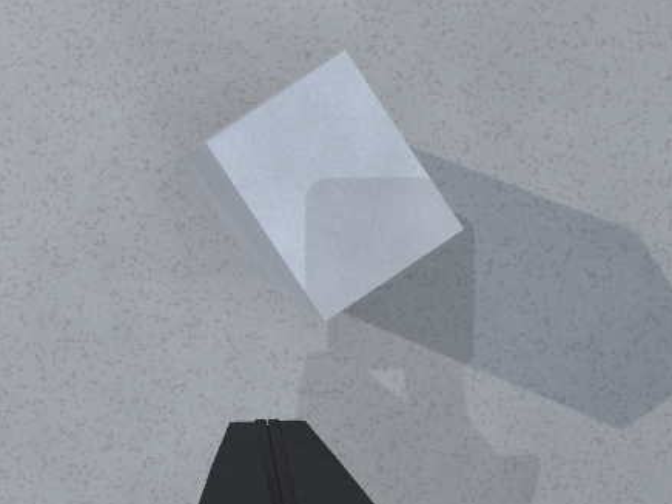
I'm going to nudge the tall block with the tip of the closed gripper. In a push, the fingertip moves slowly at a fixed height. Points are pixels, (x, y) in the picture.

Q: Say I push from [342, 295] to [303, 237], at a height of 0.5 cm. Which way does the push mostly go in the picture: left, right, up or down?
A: up

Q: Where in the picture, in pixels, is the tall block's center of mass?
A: [294, 185]

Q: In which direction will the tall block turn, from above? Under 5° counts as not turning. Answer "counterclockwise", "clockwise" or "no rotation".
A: no rotation
